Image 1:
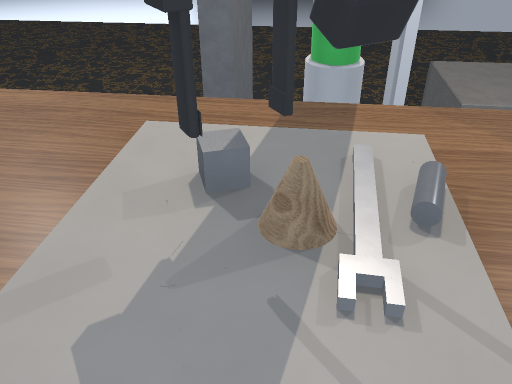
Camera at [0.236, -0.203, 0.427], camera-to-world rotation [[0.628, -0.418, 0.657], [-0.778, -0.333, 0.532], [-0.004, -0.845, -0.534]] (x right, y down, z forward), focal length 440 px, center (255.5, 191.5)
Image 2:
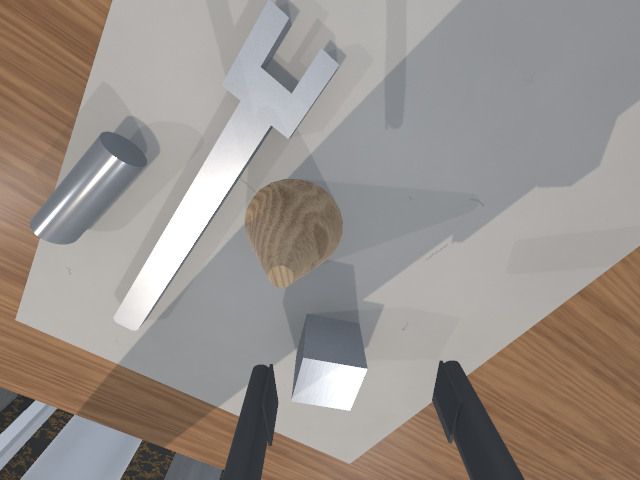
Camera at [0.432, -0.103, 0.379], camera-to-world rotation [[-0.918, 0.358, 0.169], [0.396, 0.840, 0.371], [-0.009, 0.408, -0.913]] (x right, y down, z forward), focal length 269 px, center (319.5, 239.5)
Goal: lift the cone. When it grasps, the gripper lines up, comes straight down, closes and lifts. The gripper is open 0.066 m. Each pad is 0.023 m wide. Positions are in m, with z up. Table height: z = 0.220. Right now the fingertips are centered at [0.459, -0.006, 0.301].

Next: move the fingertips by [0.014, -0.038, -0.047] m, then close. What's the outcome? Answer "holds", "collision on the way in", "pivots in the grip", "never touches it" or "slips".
holds

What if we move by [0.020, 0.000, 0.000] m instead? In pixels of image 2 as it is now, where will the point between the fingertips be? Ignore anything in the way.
[311, 394]

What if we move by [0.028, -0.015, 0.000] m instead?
[277, 376]

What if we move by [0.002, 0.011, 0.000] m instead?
[359, 399]

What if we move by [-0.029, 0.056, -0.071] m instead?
[409, 332]
